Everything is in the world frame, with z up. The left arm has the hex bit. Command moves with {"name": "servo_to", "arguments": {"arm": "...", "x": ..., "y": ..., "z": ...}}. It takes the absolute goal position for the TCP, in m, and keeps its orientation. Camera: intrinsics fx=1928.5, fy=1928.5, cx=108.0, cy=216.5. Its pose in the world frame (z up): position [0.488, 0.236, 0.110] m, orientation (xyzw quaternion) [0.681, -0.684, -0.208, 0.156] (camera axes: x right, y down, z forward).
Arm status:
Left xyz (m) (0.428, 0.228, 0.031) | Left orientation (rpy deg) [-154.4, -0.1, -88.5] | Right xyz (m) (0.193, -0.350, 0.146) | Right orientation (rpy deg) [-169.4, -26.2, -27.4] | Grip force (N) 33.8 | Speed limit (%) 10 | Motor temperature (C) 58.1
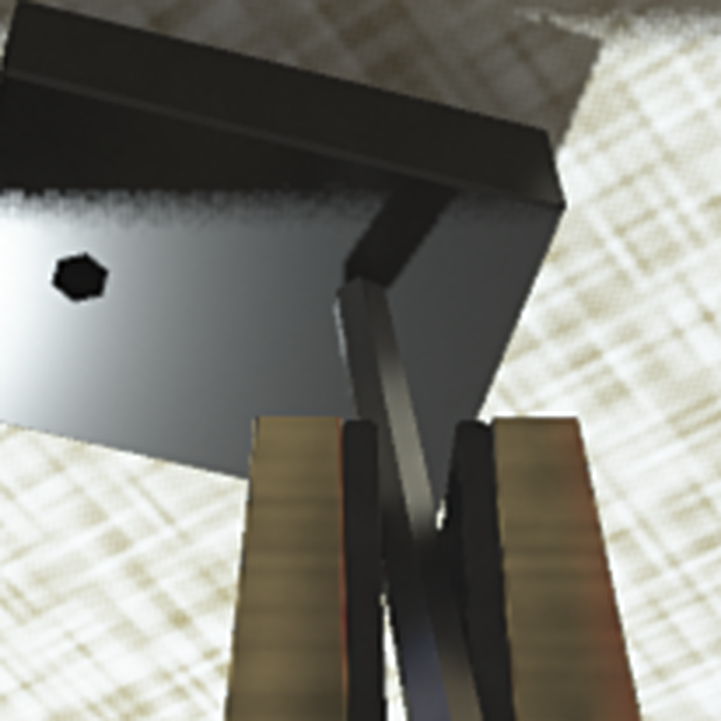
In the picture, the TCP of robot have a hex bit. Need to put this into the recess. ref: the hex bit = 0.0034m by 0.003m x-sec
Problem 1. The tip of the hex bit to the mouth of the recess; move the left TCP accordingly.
{"name": "servo_to", "arguments": {"arm": "left", "x": 0.428, "y": 0.245, "z": 0.030}}
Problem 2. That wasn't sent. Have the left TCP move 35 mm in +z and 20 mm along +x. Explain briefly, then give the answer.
Now at (0.428, 0.228, 0.031)
Move by (0.020, 0.000, 0.035)
x: 0.428 + 0.020 = 0.448
y: 0.228 + 0.000 = 0.228
z: 0.031 + 0.035 = 0.066
Answer: {"name": "servo_to", "arguments": {"arm": "left", "x": 0.448, "y": 0.228, "z": 0.066}}
